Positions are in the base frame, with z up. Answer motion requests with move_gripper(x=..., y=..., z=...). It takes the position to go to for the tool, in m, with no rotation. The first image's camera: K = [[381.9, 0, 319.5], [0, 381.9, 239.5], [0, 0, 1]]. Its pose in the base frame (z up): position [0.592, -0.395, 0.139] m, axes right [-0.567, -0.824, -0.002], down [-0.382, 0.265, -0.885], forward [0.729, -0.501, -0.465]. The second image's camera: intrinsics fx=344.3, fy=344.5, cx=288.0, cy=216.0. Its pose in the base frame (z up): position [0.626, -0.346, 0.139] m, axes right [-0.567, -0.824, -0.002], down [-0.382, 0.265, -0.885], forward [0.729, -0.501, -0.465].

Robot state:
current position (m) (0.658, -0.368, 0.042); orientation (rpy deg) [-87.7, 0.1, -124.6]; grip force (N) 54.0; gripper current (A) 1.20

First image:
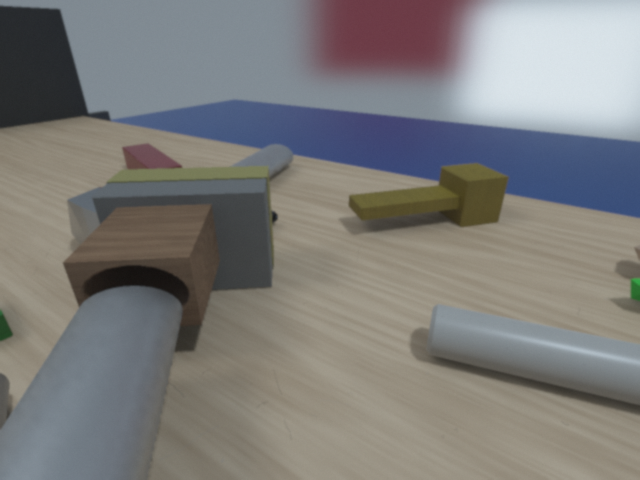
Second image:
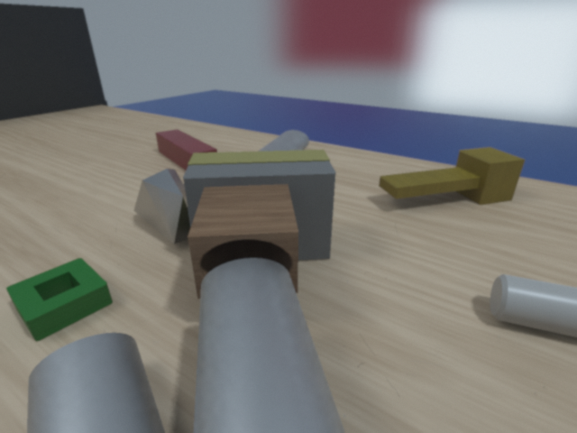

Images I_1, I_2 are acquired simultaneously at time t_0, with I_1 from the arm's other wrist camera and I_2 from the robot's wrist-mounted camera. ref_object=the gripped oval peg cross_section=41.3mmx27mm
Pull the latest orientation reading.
[-87.7, 0.1, -124.6]
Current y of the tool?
-0.368
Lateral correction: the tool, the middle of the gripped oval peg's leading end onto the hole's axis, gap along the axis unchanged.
move_gripper(x=0.658, y=-0.368, z=0.045)
